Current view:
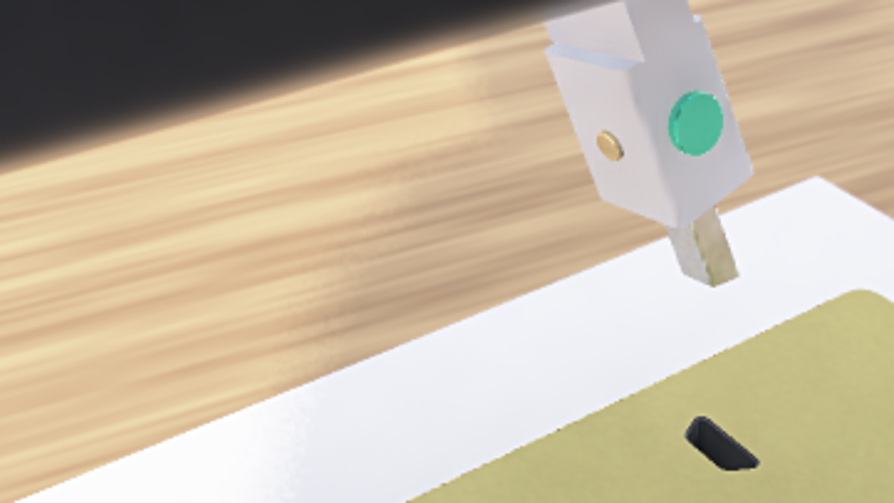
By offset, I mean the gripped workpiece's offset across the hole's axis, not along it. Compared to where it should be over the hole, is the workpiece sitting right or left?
left
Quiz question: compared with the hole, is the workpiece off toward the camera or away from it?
Away from it
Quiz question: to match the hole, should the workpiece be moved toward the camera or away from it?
Toward it
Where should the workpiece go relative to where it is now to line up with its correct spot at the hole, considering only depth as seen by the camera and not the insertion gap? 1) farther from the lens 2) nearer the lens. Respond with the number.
2
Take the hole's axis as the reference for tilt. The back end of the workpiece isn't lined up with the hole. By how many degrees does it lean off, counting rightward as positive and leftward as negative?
-22°
